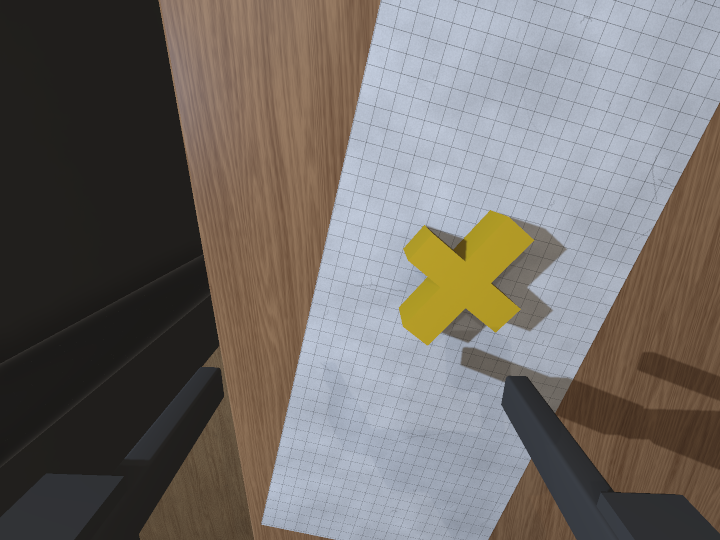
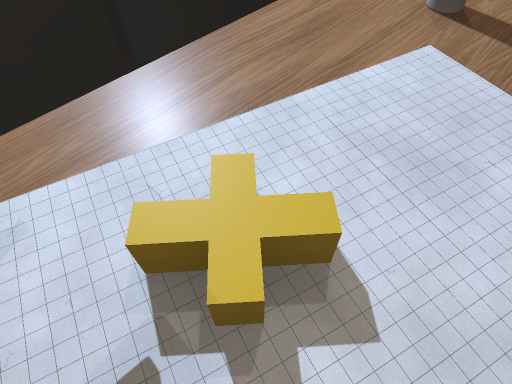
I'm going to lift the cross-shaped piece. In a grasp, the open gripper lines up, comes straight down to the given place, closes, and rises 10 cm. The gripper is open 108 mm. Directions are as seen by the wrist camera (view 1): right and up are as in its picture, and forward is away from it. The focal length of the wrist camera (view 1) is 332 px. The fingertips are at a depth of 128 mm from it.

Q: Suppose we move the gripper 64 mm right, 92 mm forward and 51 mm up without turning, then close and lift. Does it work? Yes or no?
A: Yes
